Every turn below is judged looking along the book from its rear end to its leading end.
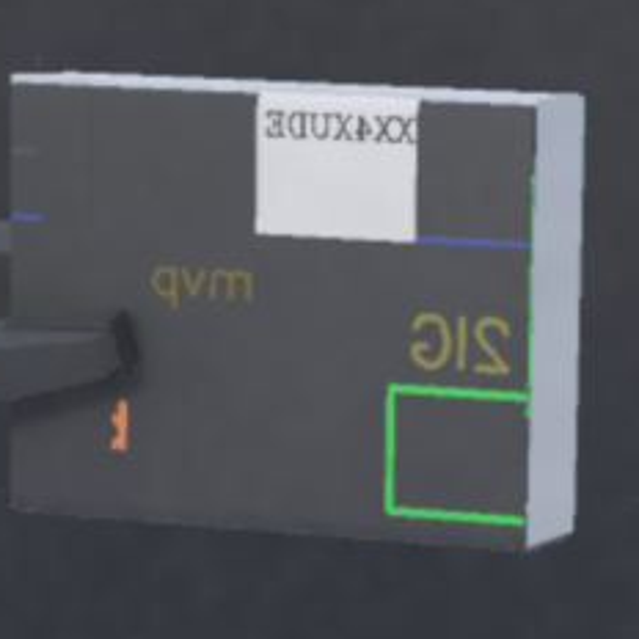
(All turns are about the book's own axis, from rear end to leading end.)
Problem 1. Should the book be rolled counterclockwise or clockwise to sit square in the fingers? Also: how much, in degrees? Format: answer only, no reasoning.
17° clockwise
